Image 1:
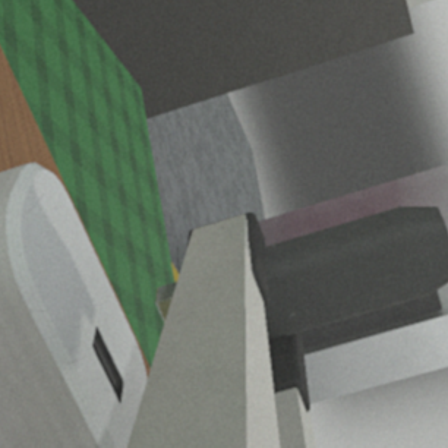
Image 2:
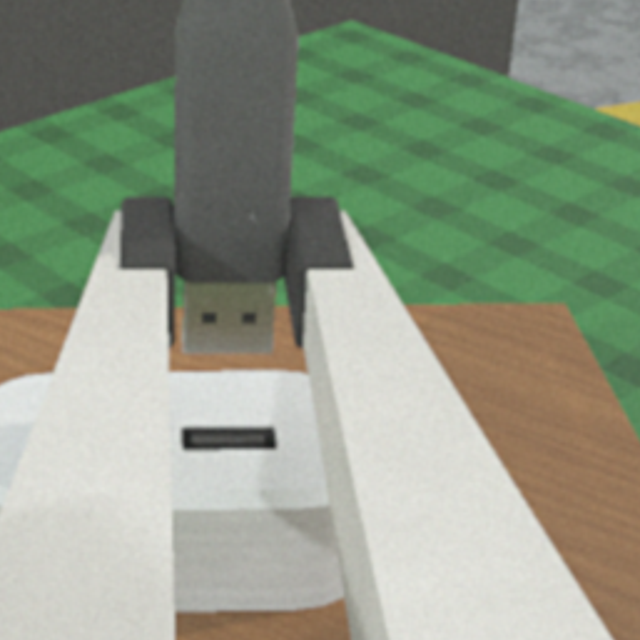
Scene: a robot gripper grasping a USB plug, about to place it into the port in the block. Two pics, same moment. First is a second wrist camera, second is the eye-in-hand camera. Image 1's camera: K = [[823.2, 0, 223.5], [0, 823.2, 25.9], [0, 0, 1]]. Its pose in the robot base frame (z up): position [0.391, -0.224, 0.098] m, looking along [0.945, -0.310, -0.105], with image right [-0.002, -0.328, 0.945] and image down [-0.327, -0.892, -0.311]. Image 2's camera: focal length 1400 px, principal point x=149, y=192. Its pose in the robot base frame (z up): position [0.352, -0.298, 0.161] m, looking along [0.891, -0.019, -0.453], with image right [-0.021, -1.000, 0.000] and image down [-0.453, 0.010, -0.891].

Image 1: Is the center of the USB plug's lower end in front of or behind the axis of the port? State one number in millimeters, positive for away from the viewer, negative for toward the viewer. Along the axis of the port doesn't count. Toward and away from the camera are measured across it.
+5.2

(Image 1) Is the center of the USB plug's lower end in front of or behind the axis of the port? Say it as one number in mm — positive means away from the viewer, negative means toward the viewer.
+5.2
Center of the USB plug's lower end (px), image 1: x=168, y=322
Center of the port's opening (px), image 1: x=108, y=364
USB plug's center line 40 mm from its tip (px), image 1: x=389, y=257
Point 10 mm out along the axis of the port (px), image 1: x=164, y=348
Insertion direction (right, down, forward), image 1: [-0.94, 0.31, 0.11]
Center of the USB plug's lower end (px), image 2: x=227, y=345
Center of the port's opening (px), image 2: x=228, y=438
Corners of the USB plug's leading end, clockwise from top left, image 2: x=182, y=336, x=270, y=336, x=273, y=355, x=182, y=355
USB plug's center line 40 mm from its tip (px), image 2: x=235, y=66
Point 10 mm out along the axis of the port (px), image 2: x=230, y=375
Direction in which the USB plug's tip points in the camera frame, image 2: [0.00, 0.89, 0.45]
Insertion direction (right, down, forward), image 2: [0.00, 0.89, 0.45]
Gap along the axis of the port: 10.3 mm
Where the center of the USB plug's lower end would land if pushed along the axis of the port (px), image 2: x=225, y=409
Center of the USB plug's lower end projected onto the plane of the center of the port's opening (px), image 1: x=113, y=338
